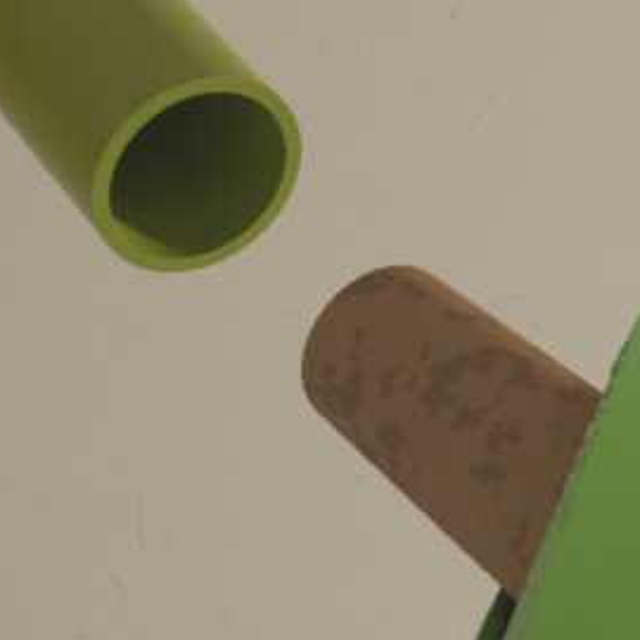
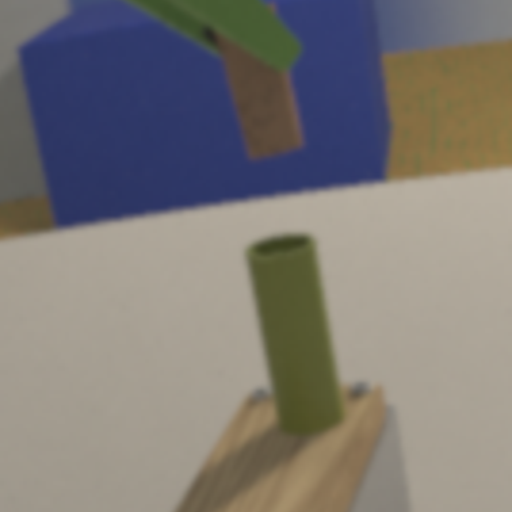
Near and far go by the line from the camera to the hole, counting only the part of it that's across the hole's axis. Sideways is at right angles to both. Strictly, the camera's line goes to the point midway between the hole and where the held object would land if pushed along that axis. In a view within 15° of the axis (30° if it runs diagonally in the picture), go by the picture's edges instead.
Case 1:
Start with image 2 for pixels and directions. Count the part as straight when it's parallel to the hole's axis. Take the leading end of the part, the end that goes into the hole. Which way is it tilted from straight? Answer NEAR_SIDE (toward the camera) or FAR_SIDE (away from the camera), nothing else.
NEAR_SIDE
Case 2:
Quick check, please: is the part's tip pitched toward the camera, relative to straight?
Yes
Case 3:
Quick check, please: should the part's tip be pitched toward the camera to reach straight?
No
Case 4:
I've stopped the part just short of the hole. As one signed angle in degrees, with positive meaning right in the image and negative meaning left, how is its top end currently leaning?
-4°
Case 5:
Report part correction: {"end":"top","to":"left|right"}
{"end":"top","to":"right"}
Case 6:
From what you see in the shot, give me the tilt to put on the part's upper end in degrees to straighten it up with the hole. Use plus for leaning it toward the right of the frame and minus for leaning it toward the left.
4°
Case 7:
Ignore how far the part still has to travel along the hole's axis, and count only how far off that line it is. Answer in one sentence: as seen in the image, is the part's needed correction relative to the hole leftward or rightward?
Its needed correction is leftward.
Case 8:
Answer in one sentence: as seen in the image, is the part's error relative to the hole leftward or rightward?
Its error is rightward.
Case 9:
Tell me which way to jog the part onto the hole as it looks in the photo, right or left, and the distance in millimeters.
Left, 2.9 millimeters
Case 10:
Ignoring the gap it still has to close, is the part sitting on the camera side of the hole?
No
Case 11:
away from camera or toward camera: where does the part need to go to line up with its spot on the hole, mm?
toward camera, 1.3 mm
